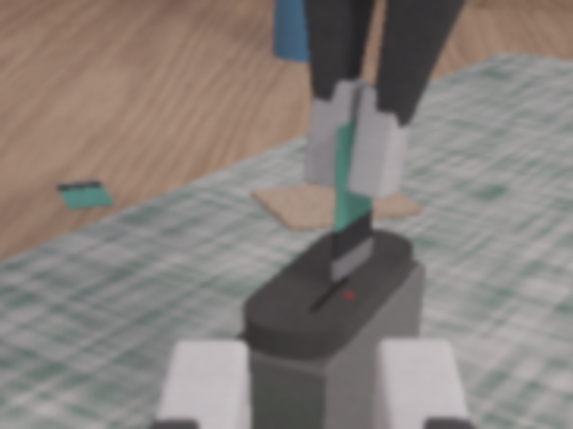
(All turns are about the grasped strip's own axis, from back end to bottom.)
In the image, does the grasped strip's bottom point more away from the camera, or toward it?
Away
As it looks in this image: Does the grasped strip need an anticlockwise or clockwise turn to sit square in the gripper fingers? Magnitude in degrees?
3° anticlockwise
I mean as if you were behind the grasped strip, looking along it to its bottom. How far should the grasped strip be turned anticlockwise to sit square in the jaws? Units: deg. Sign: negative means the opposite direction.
3
